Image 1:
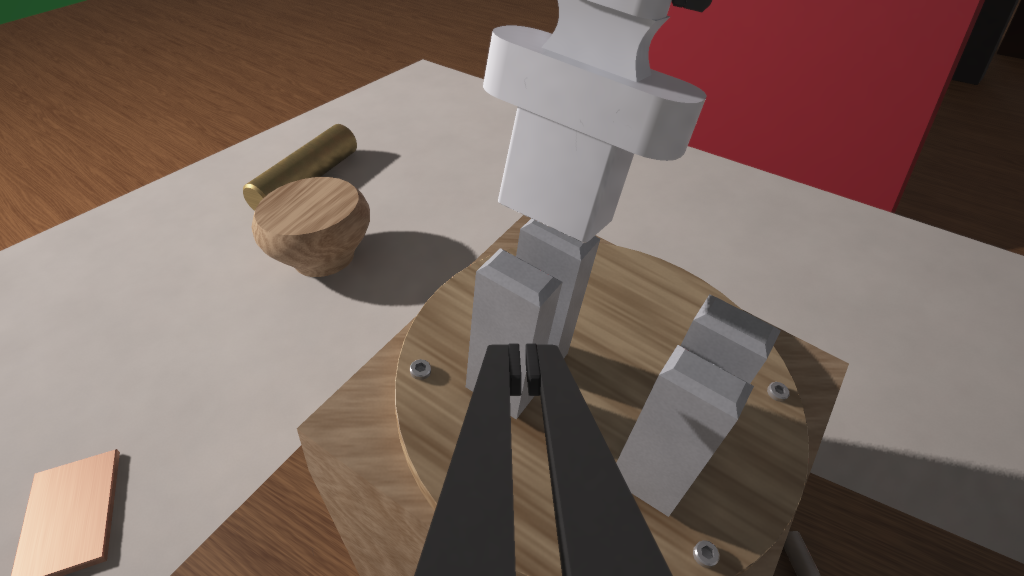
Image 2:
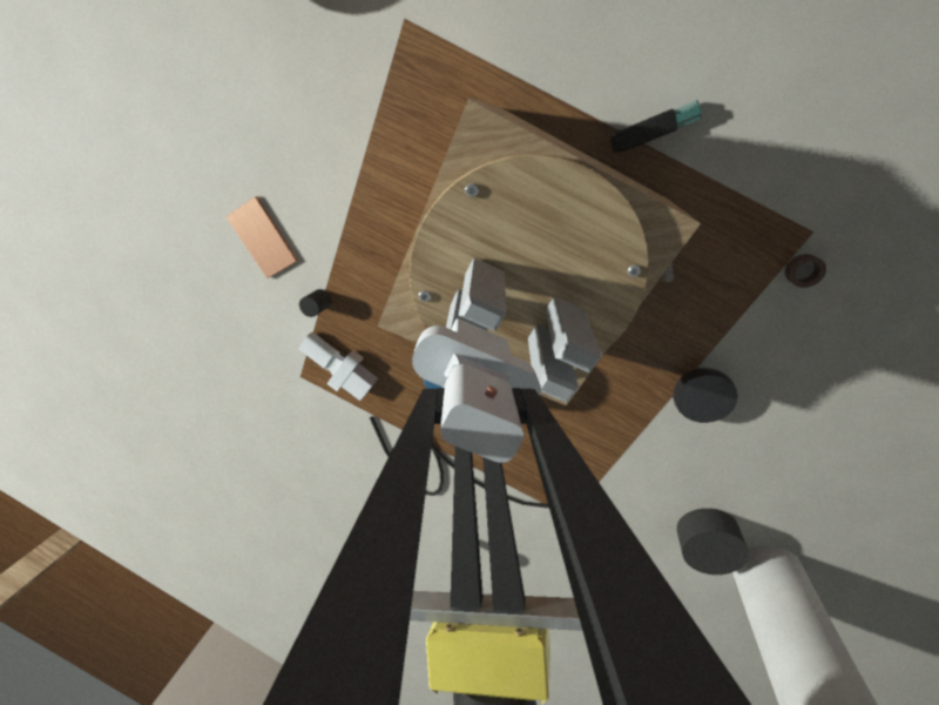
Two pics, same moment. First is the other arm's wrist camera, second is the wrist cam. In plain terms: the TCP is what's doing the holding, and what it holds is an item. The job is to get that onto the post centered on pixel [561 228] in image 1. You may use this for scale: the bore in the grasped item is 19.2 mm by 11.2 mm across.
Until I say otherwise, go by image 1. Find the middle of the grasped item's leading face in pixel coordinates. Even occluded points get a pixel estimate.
[555, 211]
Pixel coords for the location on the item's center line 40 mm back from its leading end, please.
[601, 42]
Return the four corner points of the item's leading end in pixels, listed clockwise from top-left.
[495, 202], [528, 182], [613, 220], [585, 244]
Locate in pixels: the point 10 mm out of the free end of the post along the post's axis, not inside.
[568, 199]
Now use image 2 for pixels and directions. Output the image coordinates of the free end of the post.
[482, 316]
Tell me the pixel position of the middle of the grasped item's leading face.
[475, 345]
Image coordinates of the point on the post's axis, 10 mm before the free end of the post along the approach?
[481, 326]
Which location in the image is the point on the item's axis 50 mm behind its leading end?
[478, 391]
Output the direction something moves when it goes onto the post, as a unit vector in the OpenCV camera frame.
[0.05, -0.51, 0.86]
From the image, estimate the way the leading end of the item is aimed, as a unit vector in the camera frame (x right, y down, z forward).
[-0.01, -0.31, 0.95]
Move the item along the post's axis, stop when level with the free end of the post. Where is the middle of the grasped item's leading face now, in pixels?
[476, 332]
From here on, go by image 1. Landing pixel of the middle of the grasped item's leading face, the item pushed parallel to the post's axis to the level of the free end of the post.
[547, 247]
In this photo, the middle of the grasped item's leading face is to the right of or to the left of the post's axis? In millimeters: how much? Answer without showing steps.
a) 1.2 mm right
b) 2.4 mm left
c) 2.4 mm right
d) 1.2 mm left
b
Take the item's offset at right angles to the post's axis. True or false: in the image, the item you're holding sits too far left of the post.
True
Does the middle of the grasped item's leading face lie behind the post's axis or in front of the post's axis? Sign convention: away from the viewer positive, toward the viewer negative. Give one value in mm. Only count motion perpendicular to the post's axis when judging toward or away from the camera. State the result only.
-8.4
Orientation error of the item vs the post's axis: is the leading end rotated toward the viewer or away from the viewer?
Toward
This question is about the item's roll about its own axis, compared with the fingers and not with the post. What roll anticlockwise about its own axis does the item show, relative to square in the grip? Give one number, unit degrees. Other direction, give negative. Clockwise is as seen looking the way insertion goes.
-23.7
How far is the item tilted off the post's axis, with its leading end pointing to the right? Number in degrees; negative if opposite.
-3.2
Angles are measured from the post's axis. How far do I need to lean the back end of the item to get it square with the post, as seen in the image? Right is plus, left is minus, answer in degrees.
-3.2°
